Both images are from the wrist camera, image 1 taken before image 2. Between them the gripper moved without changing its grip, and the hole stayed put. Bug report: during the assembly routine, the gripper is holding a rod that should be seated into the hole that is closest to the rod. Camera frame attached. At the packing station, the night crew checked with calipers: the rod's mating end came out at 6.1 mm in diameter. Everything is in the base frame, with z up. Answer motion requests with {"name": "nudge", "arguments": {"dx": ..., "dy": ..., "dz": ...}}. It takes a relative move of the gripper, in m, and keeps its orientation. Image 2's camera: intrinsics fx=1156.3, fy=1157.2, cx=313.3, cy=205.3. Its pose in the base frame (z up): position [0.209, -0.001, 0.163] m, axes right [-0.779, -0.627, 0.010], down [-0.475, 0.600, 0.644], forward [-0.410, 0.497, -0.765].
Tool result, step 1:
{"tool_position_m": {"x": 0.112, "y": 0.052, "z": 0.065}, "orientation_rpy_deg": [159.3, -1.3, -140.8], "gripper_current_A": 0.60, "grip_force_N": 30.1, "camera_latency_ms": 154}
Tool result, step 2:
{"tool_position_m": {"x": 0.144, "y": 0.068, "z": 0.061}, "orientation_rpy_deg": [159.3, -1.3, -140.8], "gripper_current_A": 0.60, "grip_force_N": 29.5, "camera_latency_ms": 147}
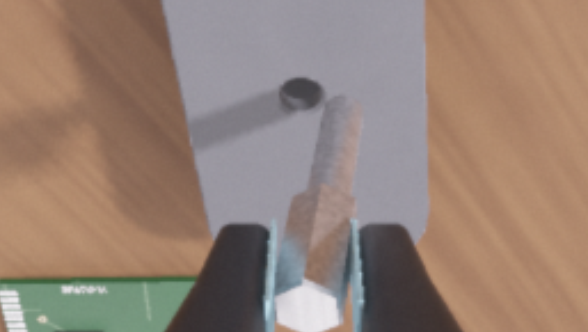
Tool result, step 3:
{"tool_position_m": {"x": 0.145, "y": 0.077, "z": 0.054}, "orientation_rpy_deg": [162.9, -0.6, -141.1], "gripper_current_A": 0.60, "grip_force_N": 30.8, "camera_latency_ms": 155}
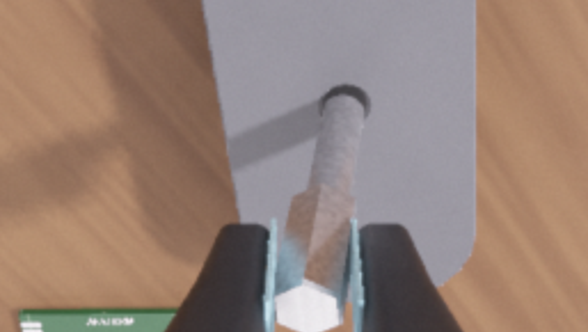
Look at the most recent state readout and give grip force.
30.8 N

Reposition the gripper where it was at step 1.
{"name": "nudge", "arguments": {"dx": -0.033, "dy": -0.025, "dz": 0.011}}

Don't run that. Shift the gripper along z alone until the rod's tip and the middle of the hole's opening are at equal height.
{"name": "nudge", "arguments": {"dx": 0.000, "dy": 0.000, "dz": -0.002}}

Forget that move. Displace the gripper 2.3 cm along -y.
{"name": "nudge", "arguments": {"dx": 0.000, "dy": -0.023, "dz": 0.000}}
